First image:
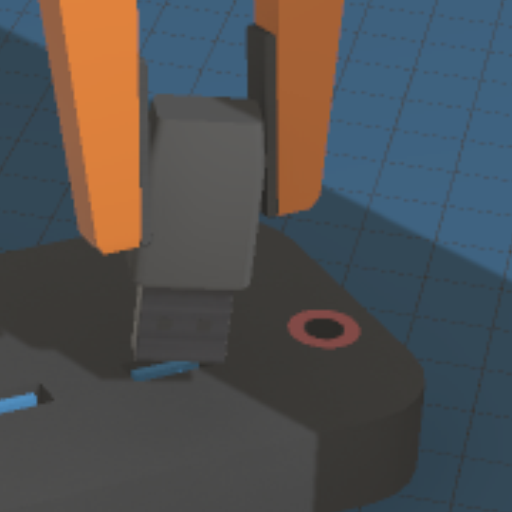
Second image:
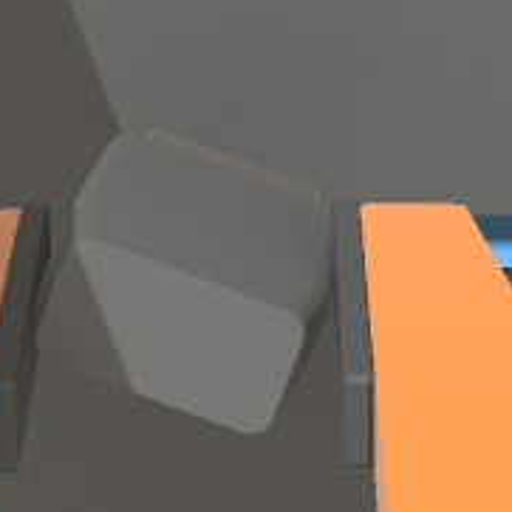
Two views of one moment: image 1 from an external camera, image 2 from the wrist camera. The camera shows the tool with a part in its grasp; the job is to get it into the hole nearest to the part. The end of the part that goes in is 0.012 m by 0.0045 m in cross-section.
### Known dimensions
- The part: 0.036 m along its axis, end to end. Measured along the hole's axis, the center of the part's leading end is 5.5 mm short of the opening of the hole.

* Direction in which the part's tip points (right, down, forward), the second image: [0.05, -0.21, 0.98]
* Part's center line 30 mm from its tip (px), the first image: x=202, y=150
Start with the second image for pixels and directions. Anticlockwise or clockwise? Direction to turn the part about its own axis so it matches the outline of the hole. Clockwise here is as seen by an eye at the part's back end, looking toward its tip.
Anticlockwise
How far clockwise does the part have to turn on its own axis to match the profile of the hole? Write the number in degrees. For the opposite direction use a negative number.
-21
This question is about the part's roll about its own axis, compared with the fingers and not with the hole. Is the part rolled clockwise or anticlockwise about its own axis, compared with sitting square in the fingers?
Clockwise
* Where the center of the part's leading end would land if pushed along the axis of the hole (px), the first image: x=175, y=389
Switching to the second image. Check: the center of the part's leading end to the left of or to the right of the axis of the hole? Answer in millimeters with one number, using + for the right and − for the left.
2.0
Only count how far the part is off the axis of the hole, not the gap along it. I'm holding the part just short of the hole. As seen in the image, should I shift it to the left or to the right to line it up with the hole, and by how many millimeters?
To the left, 2.0 mm
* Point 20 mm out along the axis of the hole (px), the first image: x=177, y=233
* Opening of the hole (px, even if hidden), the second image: x=201, y=252
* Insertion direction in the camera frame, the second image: [-0.01, -0.22, 0.98]
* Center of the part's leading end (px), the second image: x=226, y=187
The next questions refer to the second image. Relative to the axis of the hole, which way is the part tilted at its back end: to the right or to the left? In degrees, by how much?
Left, 3°
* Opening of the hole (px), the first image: x=168, y=364
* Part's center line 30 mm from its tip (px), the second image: x=181, y=307
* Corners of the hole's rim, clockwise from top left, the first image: x=119, y=364, x=200, y=346, x=217, y=363, x=136, y=382
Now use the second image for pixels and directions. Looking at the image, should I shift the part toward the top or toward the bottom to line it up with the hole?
Shift it toward the bottom of the image.
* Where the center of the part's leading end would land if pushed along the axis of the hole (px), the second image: x=229, y=169
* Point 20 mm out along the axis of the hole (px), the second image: x=188, y=332
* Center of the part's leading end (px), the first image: x=177, y=353
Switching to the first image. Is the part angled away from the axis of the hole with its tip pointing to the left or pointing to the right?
Left
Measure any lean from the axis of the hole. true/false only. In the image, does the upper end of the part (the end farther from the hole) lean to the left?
false
